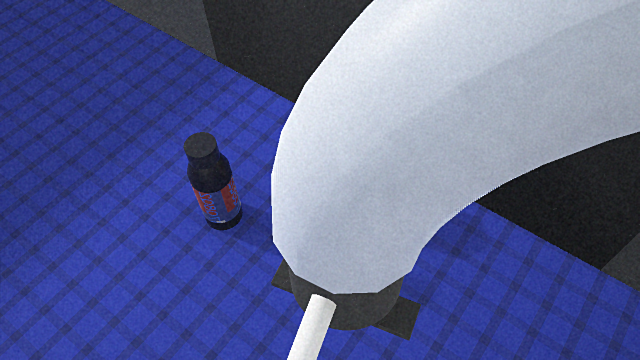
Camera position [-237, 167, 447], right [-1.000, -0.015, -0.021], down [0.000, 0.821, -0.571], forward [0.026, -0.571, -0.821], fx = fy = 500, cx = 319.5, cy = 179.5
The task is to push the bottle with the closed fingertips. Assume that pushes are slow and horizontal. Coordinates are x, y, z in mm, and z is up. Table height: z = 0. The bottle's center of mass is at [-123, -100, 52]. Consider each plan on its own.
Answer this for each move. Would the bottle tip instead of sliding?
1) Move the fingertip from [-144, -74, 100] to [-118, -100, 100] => Yes.
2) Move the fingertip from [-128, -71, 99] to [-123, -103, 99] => Yes.
